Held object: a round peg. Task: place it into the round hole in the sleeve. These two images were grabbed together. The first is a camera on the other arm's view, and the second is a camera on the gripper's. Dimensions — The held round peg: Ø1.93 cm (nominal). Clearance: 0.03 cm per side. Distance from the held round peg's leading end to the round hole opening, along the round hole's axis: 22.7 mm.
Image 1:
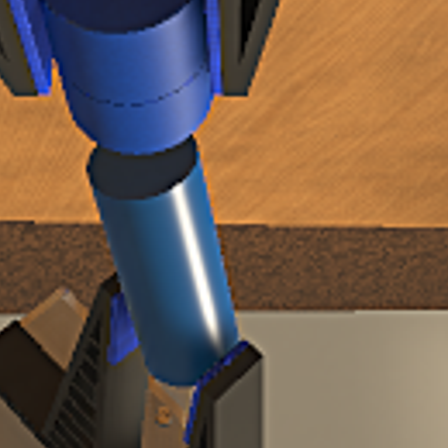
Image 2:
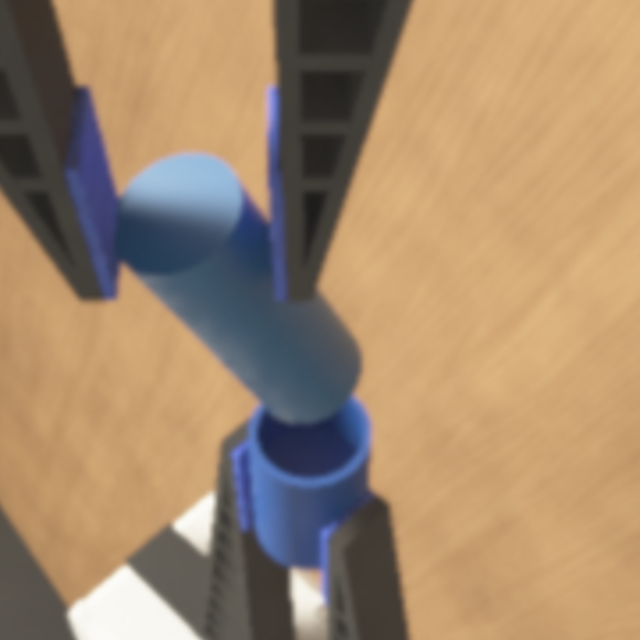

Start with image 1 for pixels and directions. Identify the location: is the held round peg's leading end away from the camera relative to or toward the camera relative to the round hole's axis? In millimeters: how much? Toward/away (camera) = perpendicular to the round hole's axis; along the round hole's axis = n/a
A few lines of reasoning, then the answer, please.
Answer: Image 1: tip at [142, 158], round hole at [140, 87]
Image 2: tip at [308, 370], round hole at [310, 431]
Let g be the gap along the axis, d the offset away from image 1's camera, and s the offset to the right in image 1
s ≈ -1.6 mm
In image 1 it looks 12.0 mm out along the axis: 0.49 g - 0.87 d - 0.01 s = 12.0
In image 2 it looks 10.3 mm out along the axis: 0.52 g + 0.45 d + 0.72 s = 10.3
Solving: g = 22.8 mm, d = -0.9 mm
Final answer: Toward, 0.9 mm

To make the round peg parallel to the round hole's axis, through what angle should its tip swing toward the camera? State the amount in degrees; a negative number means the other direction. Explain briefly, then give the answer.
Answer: Tip at [142, 158]
50 mm back along its center line: [189, 339]
If it were straight, that would be at [161, 263]
The difference has a component of 85.8 px toward the camera
At about 4.77 px/mm, that's 85.8 / 4.77 = 18.0 mm
Its back end leans asin(18.0 / 50) = 21° that way, so its tip points away from the camera
Final answer: 21

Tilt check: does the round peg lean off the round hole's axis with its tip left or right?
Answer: Left
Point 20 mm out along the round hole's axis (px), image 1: [149, 144]
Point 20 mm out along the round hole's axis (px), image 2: [309, 369]
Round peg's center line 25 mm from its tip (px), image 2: [252, 303]
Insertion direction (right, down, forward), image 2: [-0.03, 0.64, 0.77]
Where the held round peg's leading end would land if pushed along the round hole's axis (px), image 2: [310, 440]
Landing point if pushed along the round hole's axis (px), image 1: [131, 95]
